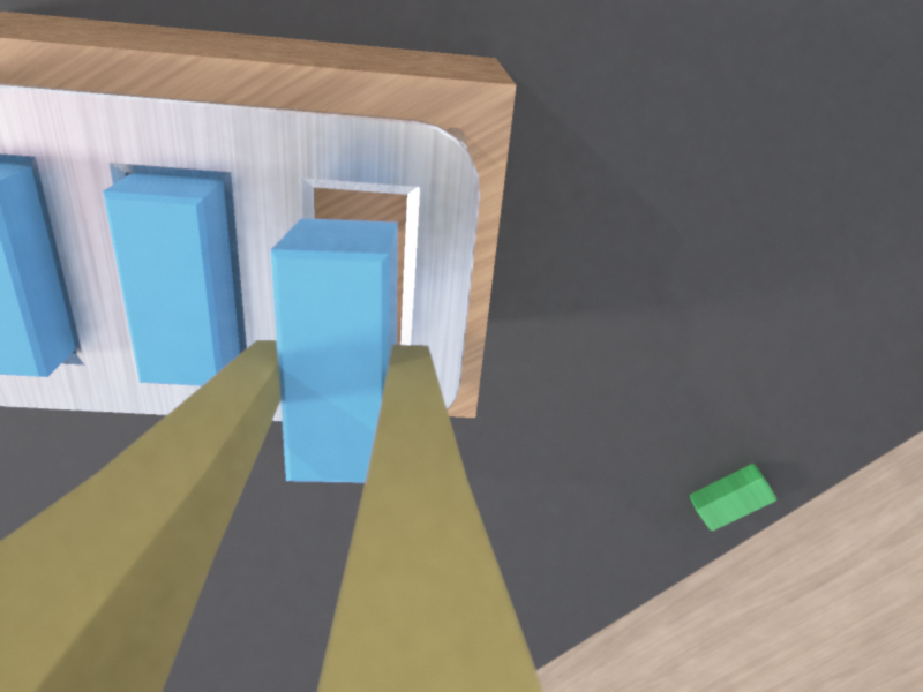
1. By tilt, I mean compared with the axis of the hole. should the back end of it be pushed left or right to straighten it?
right
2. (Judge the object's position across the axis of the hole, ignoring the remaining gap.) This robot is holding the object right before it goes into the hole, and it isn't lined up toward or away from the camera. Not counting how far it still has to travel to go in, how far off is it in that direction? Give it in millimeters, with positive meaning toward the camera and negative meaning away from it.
-1 mm
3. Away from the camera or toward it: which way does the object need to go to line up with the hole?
toward
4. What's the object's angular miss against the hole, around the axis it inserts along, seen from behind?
2 degrees counterclockwise
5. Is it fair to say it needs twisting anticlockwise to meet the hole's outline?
No
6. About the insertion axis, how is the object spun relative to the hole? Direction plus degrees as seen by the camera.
CCW 2°
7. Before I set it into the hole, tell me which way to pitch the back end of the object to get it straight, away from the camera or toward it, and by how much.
Away from the camera by 7°
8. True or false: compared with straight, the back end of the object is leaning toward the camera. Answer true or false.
true
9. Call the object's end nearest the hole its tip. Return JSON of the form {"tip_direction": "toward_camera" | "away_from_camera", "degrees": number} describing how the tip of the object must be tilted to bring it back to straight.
{"tip_direction": "toward_camera", "degrees": 7}
